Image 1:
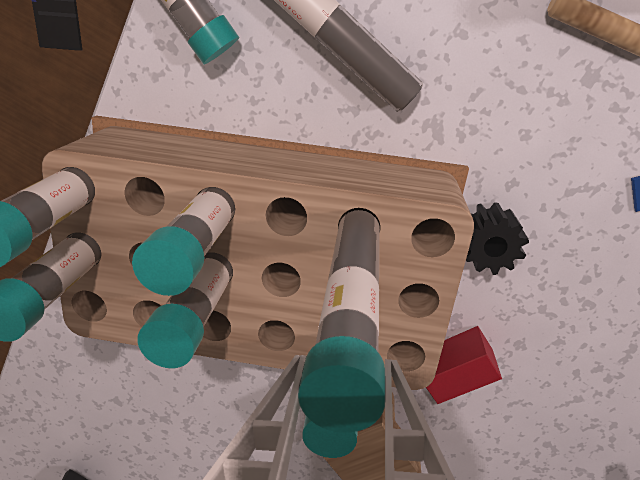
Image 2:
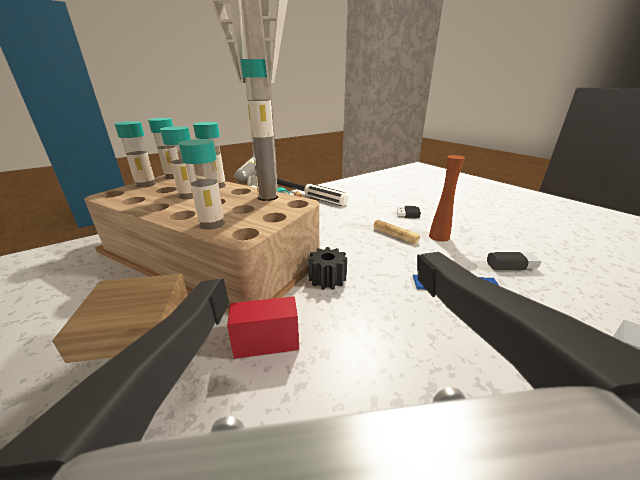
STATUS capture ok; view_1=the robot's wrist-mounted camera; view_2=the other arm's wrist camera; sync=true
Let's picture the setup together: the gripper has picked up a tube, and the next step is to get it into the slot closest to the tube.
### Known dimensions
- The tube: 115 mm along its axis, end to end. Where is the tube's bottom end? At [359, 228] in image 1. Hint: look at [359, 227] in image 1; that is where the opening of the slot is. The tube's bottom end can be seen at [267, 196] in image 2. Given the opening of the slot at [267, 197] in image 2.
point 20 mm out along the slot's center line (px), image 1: [357, 245]
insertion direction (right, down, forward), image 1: [0.11, -0.42, 0.90]
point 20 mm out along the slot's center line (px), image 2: [266, 177]
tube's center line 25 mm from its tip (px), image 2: [265, 171]
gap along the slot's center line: 1 mm
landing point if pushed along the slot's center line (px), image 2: [267, 197]
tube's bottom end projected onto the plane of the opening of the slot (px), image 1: [359, 227]
